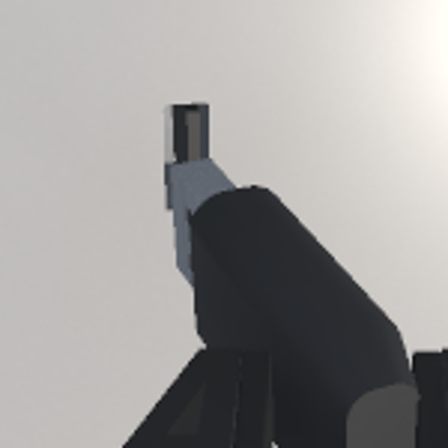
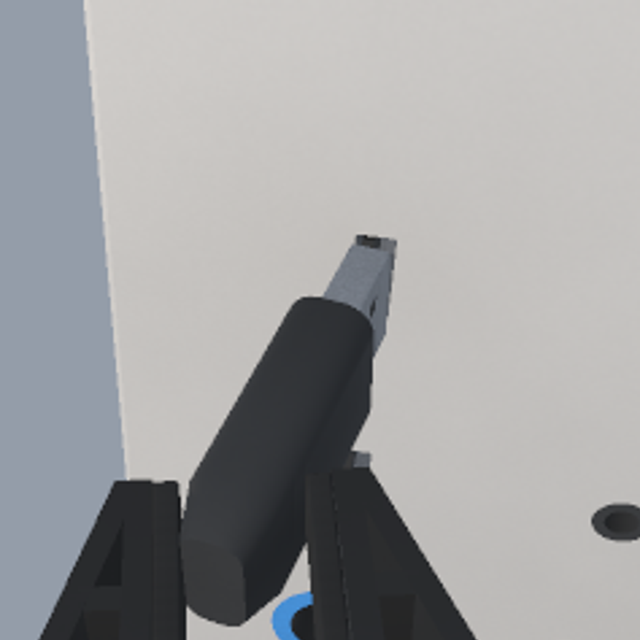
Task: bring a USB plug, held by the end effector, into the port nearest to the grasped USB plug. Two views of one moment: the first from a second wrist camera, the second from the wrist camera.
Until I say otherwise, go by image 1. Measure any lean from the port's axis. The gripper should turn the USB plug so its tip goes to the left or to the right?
So the tip goes to the right.
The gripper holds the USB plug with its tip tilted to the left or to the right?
The tip is tilted to the left.
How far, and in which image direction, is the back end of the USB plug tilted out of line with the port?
10.7° to the right
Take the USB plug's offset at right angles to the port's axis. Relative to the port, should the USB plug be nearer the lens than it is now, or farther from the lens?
Nearer
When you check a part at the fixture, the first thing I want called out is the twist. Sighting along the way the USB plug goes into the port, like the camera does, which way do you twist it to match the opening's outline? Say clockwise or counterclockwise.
clockwise
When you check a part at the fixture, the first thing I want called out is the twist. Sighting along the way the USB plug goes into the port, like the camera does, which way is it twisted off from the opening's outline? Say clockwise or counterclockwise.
counterclockwise
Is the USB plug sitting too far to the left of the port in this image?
Yes
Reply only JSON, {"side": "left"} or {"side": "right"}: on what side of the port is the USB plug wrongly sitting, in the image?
{"side": "left"}
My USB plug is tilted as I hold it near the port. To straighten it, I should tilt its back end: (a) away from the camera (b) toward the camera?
b
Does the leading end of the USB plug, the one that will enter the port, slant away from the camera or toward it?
toward
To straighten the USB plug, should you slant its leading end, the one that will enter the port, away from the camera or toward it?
away
